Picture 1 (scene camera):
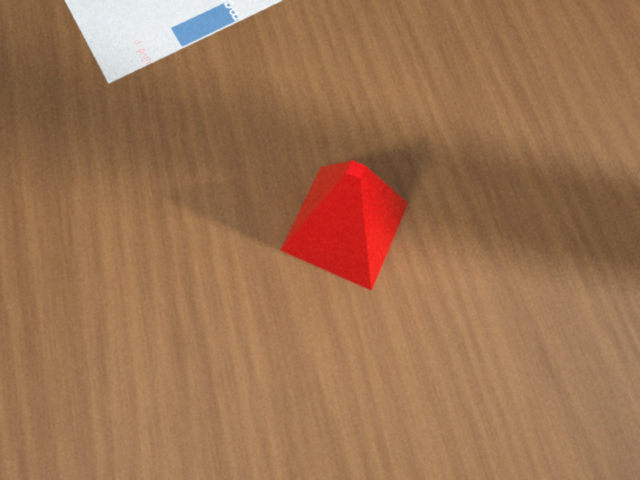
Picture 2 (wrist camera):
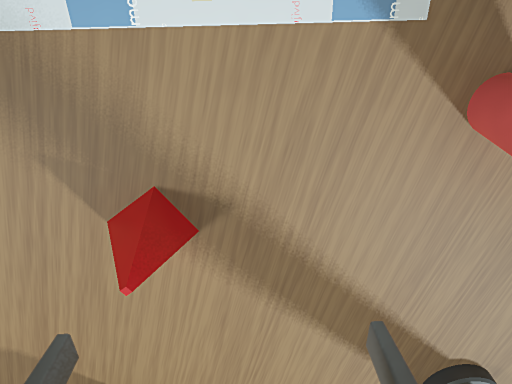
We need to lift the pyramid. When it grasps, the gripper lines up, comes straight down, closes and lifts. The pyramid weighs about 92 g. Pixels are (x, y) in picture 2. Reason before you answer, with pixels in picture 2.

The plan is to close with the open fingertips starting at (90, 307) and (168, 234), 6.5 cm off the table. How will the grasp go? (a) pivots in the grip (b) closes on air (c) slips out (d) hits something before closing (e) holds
Way in: clear.
The fingers overlap it by 1.6 cm from their tips.
Width at the pads: 1.6 cm
Once gripped, the pads press on it about 20° from head-on.
Weight: about 92 g
Center of mass: (147, 241), 0.3 cm horizontally from the middle of where it's gripped
The pads can hold that.
Answer: e
